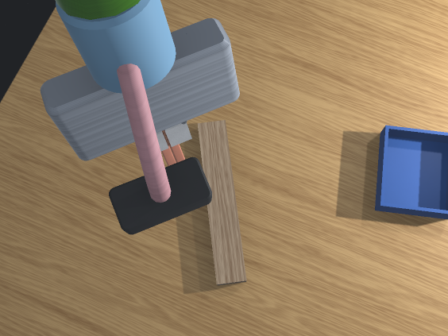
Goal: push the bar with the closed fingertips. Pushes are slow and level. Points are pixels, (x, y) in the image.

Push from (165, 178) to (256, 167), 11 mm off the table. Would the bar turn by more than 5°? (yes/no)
yes
